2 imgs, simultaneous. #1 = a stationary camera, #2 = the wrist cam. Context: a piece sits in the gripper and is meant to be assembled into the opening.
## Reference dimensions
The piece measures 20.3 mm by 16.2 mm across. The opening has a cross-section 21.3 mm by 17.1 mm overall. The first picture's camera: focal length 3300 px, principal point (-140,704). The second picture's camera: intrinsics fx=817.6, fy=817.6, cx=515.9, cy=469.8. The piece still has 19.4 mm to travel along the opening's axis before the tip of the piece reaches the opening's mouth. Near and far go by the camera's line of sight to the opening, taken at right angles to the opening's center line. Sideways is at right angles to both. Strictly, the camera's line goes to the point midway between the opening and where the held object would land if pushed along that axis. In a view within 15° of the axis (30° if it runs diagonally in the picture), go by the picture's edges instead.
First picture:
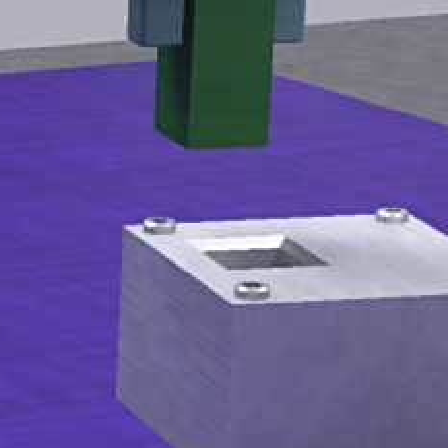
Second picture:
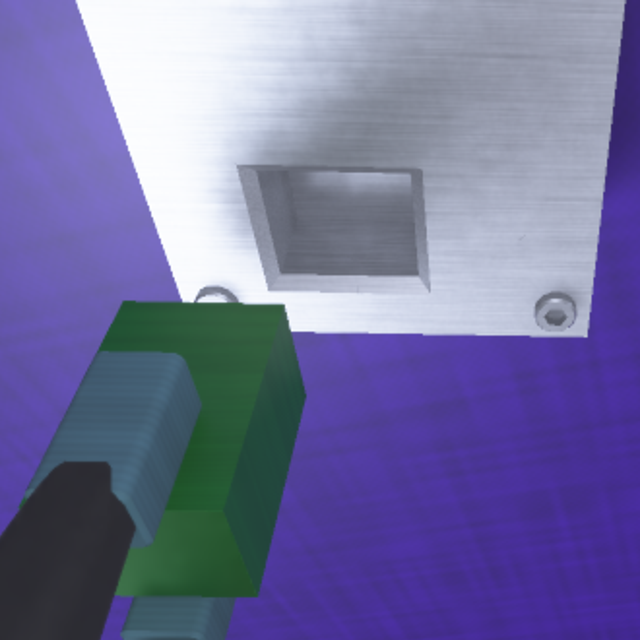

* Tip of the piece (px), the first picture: (210,138)
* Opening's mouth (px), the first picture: (256,252)
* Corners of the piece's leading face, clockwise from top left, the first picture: (153,129), (231,126), (267,147), (187,150)
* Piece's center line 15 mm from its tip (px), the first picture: (214,60)
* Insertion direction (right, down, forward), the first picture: [-0.01, 0.93, 0.36]
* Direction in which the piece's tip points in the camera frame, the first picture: [-0.01, 0.93, 0.36]
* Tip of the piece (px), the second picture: (220,350)
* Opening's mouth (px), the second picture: (340,233)
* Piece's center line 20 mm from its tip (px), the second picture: (179,463)
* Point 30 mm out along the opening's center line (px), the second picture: (304,375)
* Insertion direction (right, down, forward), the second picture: [0.00, -0.76, 0.65]
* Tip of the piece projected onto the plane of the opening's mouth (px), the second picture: (251,264)
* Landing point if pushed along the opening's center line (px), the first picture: (204,237)
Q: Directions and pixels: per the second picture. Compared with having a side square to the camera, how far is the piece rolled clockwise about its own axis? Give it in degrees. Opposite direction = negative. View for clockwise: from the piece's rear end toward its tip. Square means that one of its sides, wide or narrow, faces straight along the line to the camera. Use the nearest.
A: -27.4
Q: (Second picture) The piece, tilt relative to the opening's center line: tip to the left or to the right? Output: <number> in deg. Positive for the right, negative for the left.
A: 0.0
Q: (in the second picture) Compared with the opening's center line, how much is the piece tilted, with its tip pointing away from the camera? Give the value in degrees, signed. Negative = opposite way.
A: 0.0
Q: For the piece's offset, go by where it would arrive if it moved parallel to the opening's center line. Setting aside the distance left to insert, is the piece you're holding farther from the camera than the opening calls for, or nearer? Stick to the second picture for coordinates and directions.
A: Farther
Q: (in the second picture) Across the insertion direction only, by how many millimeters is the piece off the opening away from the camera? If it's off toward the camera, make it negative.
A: +11 mm
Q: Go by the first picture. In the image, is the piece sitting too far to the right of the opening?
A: No
